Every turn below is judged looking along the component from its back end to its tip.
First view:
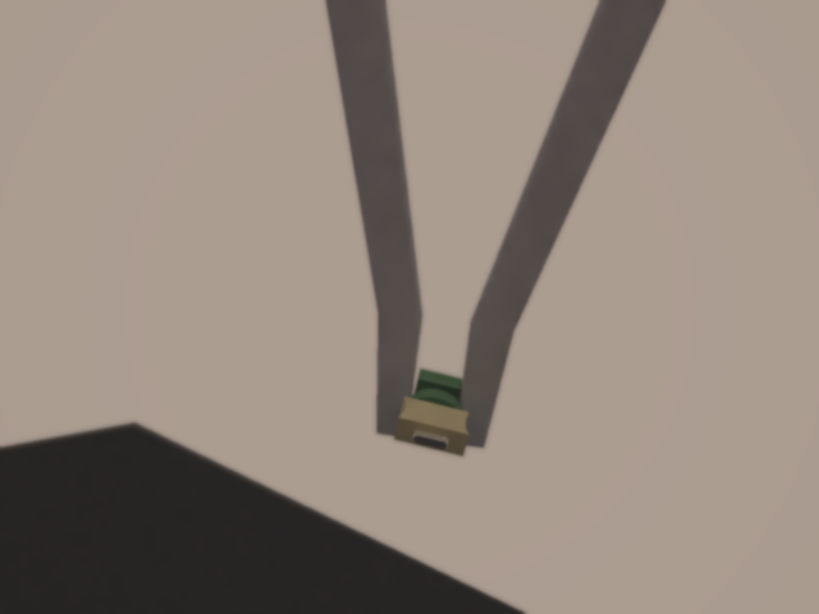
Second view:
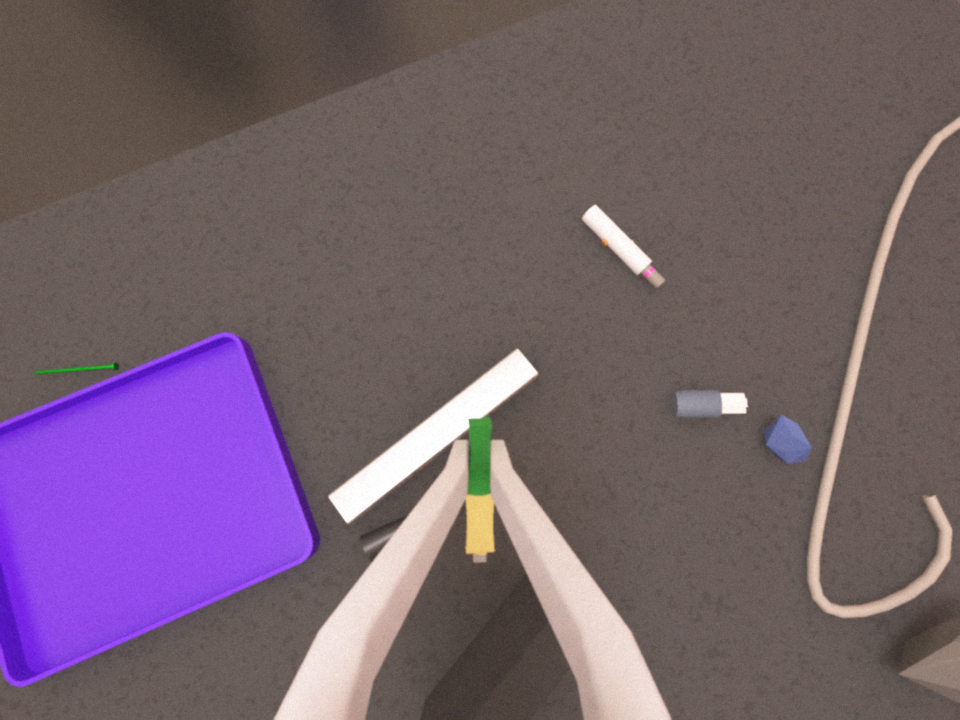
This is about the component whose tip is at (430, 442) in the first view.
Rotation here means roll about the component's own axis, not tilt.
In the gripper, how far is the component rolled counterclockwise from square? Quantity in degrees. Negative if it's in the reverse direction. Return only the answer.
6.1

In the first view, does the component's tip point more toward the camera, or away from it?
toward
